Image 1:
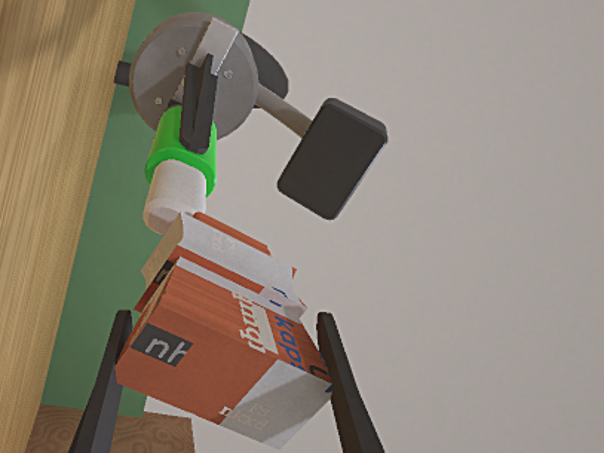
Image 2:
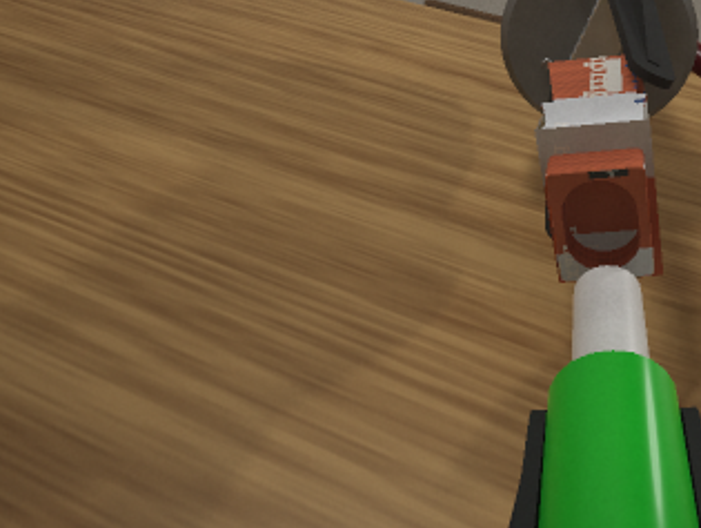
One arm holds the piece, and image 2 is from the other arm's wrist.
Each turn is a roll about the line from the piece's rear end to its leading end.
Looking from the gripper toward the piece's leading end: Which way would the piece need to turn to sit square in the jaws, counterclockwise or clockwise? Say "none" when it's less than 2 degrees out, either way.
counterclockwise
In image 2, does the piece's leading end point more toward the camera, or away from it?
toward
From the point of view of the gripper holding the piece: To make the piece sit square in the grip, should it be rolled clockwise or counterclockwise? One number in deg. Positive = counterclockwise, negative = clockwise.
+32
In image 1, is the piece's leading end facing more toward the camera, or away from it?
away
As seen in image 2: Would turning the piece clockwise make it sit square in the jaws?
yes
